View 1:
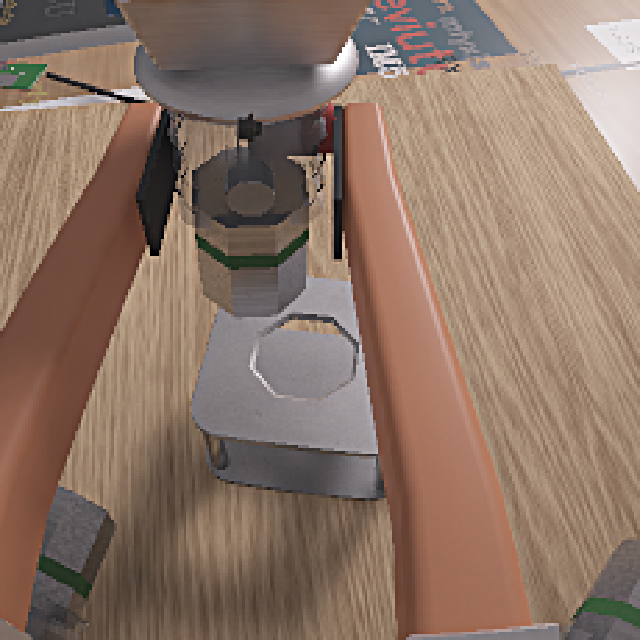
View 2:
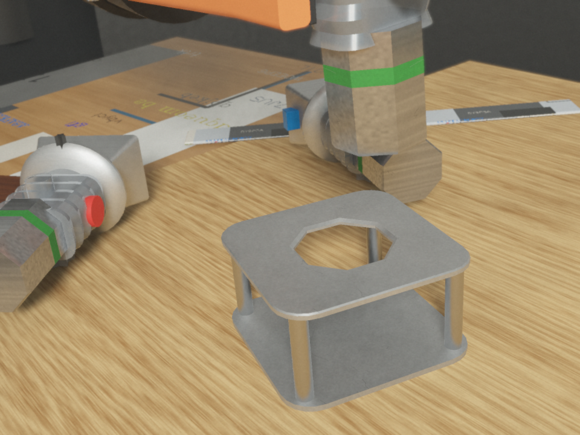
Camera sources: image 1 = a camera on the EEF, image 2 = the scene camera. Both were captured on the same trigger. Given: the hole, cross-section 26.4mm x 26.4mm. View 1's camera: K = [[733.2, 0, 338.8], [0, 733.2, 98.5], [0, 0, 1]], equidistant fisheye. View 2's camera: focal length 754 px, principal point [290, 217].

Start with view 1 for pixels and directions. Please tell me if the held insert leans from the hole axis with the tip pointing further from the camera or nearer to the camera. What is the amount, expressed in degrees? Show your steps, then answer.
If it were straight, the held insert would be seen about 40° from end-on
It's seen about 39° from end-on
Its back end leans 40 - 39 = 1° nearer to the camera, so its tip points further from the camera
So: 1 degree further

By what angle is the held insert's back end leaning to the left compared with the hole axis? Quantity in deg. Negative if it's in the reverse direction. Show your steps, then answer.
Tip at [253, 278]
50 mm back along its center line: [247, 118]
If it were straight, that would be at [234, 116]
The difference has a component of 12.7 px to the right
At about 4.99 px/mm, that's 12.7 / 4.99 = 2.5 mm
Its back end leans asin(2.5 / 50) = 3° that way, so its tip points to the left
So: -3

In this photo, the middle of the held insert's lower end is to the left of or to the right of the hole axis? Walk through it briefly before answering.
Tip at [253, 278], hole at [305, 355]
Gap along the axis ≈ 29.4 mm
Pushed straight in, it lands at [262, 346]
Its miss has a component of 41.3 px to the left
Scale that way ≈ 3.67 px/mm
Offset = 41.3 / 3.67 = 11.3 mm
So: left

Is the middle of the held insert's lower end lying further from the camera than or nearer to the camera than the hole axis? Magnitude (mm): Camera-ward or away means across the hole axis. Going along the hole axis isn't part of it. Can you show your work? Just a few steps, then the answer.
View 1: tip at [253, 278], hole at [305, 355]
View 2: tip at [379, 137], hole at [343, 242]
Let g be the gap along the axis, d the offset away from view 1's camera, and s the offset to the right in view 1
s ≈ -11.3 mm
In view 1 it looks 19.5 mm out along the axis: 0.56 g + 0.83 d + 0.04 s = 19.5
In view 2 it looks 27.7 mm out along the axis: 0.88 g - 0.37 d - 0.31 s = 27.7
Solving: g = 29.3 mm, d = 4.3 mm
So: 4.3 mm further

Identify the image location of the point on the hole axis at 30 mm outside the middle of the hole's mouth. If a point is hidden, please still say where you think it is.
[300, 286]

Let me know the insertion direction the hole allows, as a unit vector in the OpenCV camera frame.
[0.00, 0.81, 0.59]

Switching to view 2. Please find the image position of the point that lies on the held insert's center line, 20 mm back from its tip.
[374, 65]

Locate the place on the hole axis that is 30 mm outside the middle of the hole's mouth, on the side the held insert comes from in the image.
[337, 143]

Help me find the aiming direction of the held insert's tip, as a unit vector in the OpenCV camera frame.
[0.13, 0.88, 0.47]

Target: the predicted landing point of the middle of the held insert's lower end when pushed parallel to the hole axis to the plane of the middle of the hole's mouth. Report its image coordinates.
[382, 233]
